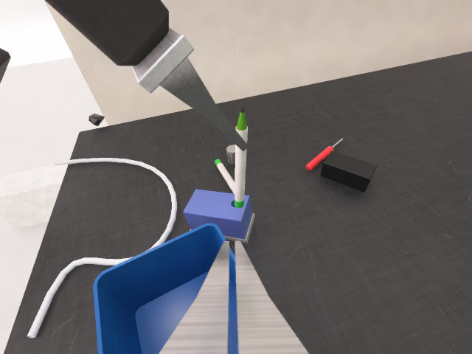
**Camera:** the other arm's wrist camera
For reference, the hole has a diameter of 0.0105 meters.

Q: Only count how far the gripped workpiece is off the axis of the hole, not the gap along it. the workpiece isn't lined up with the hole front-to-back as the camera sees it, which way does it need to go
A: back, away from the camera
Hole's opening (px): [235, 203]
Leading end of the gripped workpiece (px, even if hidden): [239, 205]
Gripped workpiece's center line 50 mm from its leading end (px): [240, 167]
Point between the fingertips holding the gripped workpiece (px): [242, 144]
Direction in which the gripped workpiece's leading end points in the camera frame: [-0.01, 0.74, 0.67]
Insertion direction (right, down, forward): [0.15, 0.72, 0.67]
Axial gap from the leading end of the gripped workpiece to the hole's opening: 11.5 mm
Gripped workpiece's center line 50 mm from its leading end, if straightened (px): [231, 168]
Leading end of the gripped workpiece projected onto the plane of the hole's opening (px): [240, 212]
